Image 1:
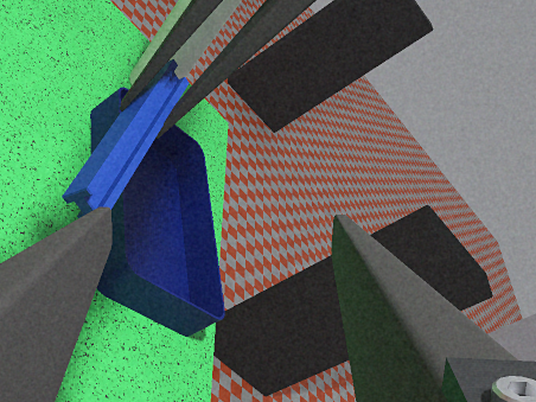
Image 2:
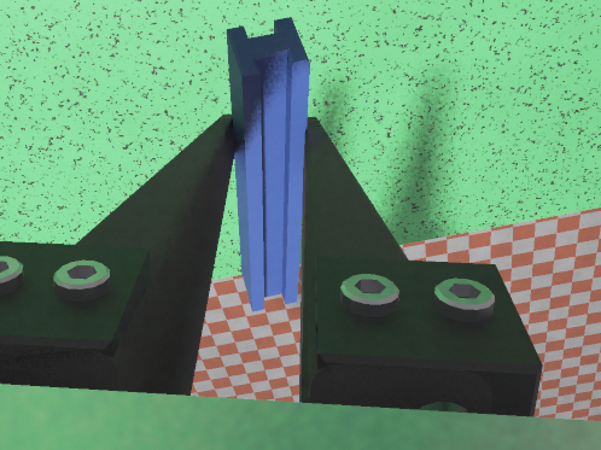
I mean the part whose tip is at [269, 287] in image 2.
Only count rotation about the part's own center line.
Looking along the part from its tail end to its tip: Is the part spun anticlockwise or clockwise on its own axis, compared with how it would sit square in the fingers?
Anticlockwise
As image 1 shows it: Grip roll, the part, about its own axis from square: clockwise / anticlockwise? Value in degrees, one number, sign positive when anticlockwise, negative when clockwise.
-17
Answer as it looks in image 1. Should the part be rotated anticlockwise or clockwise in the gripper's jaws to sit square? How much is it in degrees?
17 deg anticlockwise
